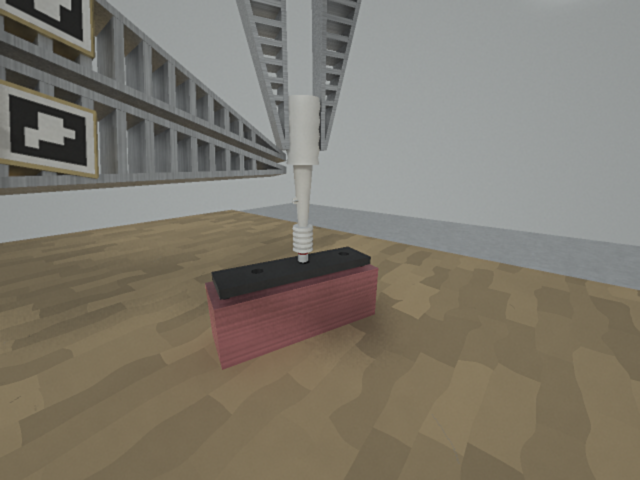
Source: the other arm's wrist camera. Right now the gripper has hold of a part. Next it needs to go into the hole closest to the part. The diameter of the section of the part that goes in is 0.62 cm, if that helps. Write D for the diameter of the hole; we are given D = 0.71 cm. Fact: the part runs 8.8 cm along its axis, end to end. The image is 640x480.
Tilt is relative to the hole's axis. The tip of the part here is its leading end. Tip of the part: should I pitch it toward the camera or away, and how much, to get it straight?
Toward, 3°
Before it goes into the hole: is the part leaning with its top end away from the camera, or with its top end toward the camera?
toward
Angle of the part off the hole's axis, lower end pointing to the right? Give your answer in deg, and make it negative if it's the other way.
-1
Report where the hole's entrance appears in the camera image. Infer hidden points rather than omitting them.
[304, 261]
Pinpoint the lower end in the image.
[303, 260]
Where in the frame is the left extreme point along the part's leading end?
[297, 260]
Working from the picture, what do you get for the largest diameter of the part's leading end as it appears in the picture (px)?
10
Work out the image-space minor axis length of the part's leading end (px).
4
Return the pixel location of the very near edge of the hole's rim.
[304, 263]
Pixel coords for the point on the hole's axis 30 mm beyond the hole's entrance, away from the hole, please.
[303, 213]
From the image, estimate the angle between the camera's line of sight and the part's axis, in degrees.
66
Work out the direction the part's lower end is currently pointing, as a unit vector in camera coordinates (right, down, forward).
[-0.02, 0.94, 0.35]
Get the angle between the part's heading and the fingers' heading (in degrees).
3
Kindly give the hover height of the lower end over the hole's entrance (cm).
0.0
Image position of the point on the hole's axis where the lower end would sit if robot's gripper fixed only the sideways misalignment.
[304, 261]
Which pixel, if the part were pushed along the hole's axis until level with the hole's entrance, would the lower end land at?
[303, 260]
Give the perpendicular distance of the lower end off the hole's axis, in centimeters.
0.2
